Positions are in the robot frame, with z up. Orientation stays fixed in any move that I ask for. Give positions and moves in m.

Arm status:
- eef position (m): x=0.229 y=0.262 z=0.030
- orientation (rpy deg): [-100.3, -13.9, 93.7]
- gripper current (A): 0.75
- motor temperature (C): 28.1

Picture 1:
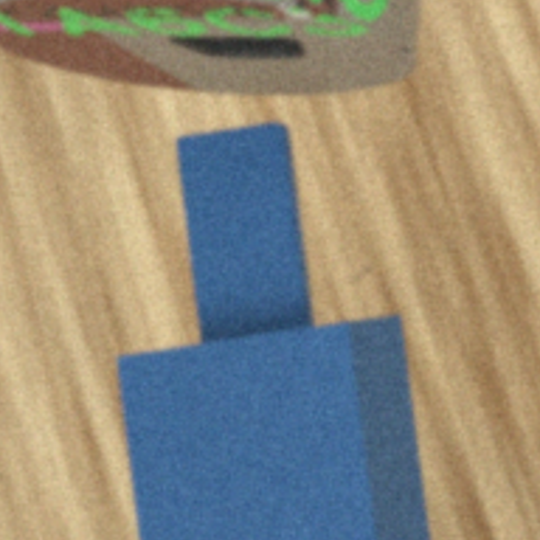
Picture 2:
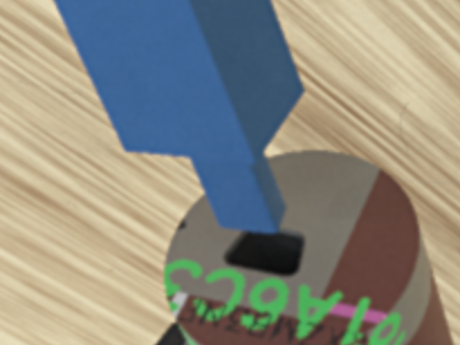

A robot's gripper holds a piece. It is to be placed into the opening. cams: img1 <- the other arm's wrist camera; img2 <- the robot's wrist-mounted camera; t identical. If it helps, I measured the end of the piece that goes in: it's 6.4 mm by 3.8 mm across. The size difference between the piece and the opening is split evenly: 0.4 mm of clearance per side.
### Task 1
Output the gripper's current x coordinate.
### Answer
0.229 m

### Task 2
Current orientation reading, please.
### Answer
[-100.3, -13.9, 93.7]

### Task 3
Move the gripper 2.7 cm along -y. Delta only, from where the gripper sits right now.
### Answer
x=0.000 y=-0.027 z=0.000
